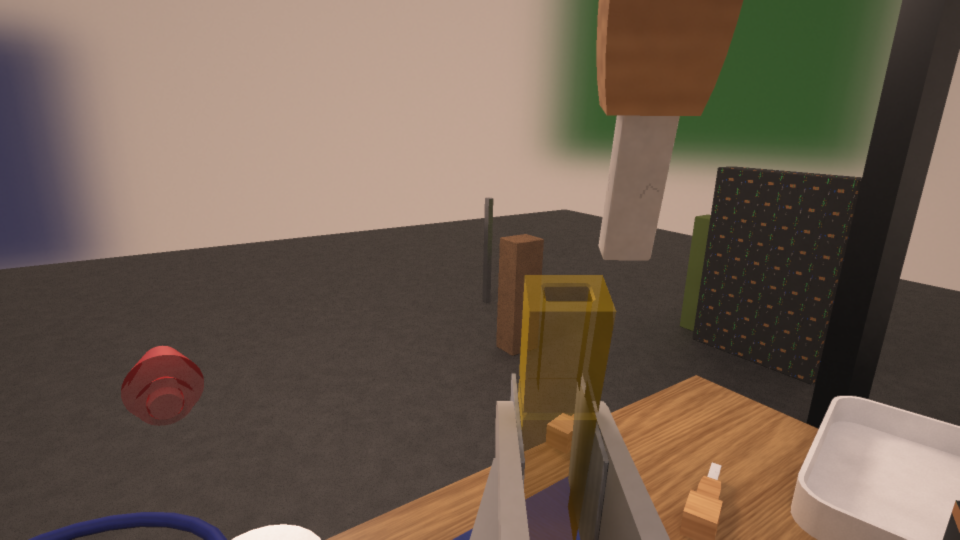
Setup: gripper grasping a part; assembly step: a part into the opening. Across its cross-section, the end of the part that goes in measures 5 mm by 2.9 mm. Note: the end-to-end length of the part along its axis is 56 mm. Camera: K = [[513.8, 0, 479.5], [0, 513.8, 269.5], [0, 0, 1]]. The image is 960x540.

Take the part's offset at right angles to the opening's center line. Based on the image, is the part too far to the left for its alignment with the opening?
No
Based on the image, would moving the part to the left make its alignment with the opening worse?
No
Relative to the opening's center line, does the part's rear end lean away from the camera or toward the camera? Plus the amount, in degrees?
0°
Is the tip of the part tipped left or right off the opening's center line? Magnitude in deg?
0°
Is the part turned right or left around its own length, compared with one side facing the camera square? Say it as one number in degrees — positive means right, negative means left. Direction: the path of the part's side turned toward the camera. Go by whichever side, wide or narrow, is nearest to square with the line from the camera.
17
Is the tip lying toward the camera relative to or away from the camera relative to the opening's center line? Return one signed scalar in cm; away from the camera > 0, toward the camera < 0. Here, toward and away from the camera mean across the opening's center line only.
-0.10
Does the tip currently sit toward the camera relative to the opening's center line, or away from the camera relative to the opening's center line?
Toward
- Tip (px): (623, 253)
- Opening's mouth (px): (568, 292)
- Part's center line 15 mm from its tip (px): (647, 113)
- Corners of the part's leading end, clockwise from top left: (597, 246), (643, 247), (650, 260), (602, 260)
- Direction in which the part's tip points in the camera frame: [0.00, 0.85, 0.53]
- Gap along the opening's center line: 0.66 cm
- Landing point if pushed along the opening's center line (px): (615, 303)
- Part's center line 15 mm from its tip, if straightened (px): (647, 113)
